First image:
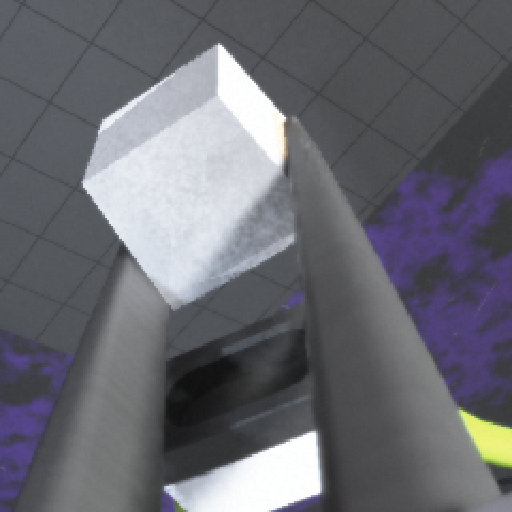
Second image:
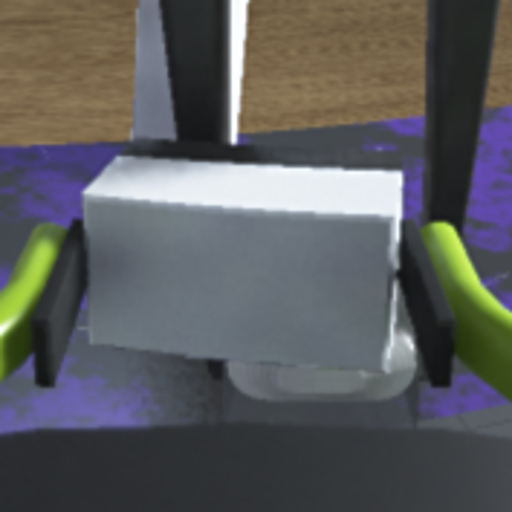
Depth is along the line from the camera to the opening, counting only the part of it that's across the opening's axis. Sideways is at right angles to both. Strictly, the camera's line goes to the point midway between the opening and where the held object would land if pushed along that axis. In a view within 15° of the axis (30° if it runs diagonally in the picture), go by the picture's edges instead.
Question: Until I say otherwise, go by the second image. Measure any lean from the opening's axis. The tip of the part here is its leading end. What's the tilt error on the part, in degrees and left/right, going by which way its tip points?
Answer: 5° right
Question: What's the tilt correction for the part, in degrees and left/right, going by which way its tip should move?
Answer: 5° left
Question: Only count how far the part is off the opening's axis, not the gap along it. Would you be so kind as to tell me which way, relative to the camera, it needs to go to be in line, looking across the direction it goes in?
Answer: Toward the camera
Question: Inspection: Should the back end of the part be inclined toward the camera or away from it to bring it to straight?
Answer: The back end should be inclined 5° toward the camera.
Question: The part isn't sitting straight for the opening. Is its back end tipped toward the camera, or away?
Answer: Away
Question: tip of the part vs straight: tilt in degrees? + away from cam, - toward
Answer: -5°
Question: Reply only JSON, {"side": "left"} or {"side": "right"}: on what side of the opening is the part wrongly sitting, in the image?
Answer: {"side": "right"}
